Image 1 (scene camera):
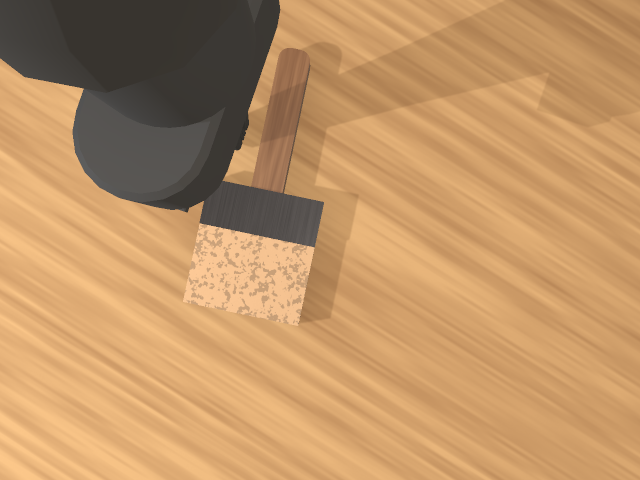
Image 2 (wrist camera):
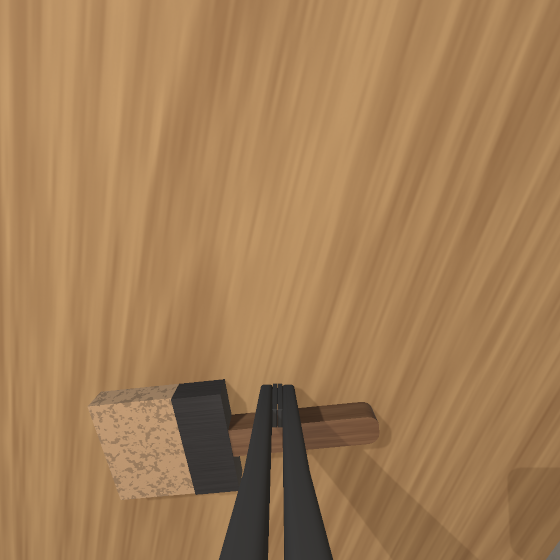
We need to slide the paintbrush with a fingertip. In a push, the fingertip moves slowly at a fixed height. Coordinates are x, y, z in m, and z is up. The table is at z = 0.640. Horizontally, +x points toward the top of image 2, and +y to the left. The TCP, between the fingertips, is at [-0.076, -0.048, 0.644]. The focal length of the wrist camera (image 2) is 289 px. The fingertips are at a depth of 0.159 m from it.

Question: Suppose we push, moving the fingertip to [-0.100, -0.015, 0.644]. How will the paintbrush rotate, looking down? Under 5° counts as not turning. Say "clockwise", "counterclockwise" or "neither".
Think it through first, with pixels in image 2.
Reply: The push goes from [277, 391] to [219, 427].
In image 2, it goes mostly left.
The center of mass is at [211, 437].
The push's line passes through the center of mass.
Pushing left, through the center of mass, slides it with almost no turn.
Answer: neither
